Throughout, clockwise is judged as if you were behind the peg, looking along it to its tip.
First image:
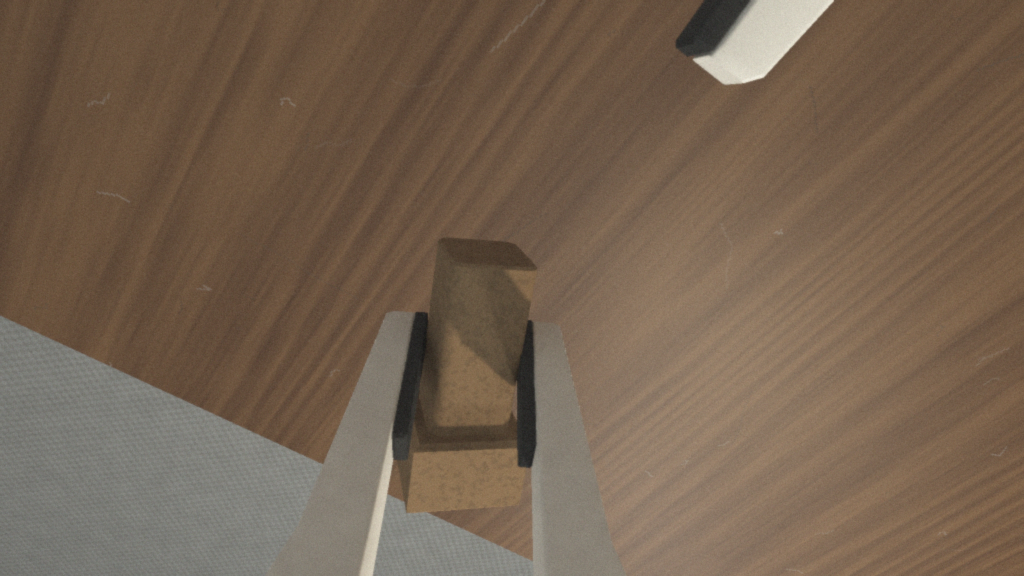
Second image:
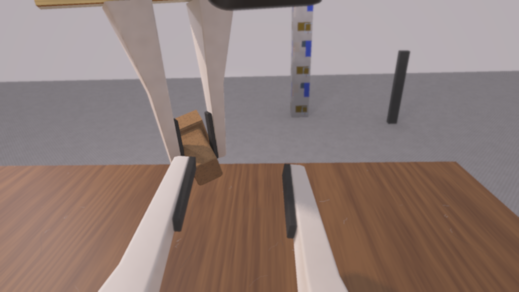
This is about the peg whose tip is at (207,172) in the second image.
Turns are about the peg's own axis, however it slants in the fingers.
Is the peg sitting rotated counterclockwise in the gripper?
No
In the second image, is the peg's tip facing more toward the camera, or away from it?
Toward
